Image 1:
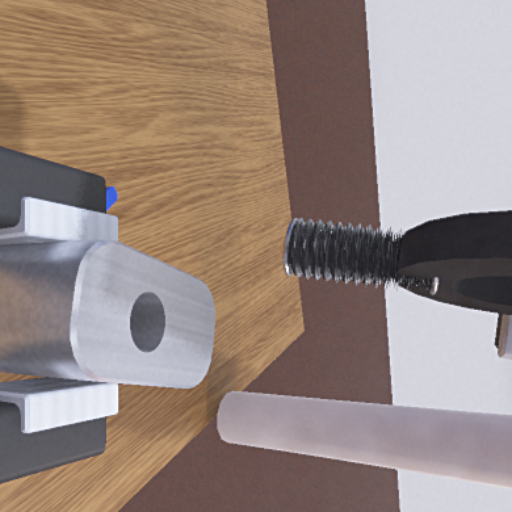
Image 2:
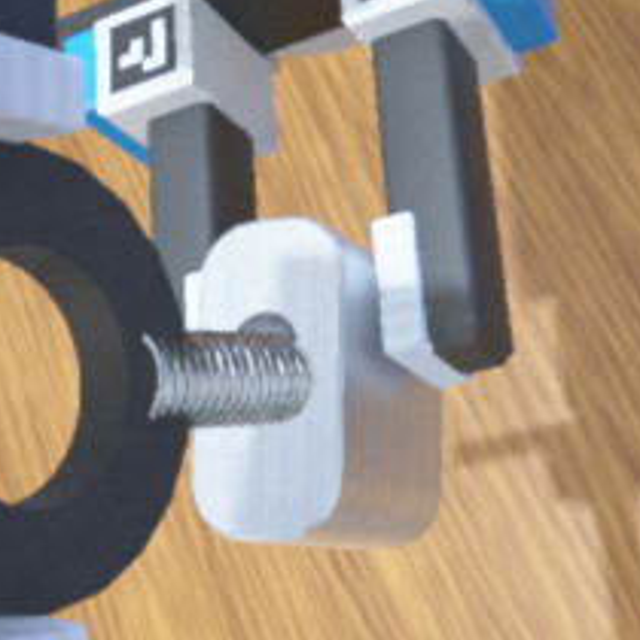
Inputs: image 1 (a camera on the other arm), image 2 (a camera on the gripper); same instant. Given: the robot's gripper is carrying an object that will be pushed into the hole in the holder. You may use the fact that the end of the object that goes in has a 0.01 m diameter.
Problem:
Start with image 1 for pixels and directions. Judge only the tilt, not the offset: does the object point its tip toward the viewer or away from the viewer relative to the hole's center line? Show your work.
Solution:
If it were straight, the object would be seen about 70° from end-on
It's seen about 76° from end-on
Its rear end leans 76 - 70 = 6° away from the viewer, so its tip points toward the viewer
Answer: Toward
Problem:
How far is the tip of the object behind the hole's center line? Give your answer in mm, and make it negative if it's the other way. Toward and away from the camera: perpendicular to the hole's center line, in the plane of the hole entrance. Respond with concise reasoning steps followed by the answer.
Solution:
Image 1: tip at (290, 246), hole at (148, 322)
Image 2: tip at (276, 378), hole at (262, 350)
Let g be the gap along the axis, d the offset away from image 1's camera, and s the offset downward in image 1
s ≈ -12.5 mm
In image 1 it looks 23.0 mm out along the axis: 0.82 g + 0.57 d + 0.05 s = 23.0
In image 2 it looks 2.4 mm across the axis (down is positive): 0.84 d + 0.54 s = 2.4
Solving: g = 21.2 mm, d = 10.9 mm
Answer: 10.9
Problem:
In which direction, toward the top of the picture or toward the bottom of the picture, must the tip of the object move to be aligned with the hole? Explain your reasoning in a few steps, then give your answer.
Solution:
Tip at (290, 246), hole at (148, 322)
Gap along the axis ≈ 21.4 mm
Pushed straight in, it lands at (181, 251)
Its miss has a component of 70.7 px toward the top of the picture
Scale that way ≈ 5.66 px/mm
Offset = 70.7 / 5.66 = 12.5 mm
Answer: Down
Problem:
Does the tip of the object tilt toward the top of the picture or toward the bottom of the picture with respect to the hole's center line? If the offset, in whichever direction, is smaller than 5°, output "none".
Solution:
Up
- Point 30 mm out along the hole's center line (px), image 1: (321, 327)
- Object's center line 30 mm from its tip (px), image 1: (483, 269)
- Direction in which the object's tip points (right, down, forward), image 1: [-0.94, -0.15, 0.31]
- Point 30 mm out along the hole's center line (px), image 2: (119, 301)
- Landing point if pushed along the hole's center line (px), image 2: (364, 405)
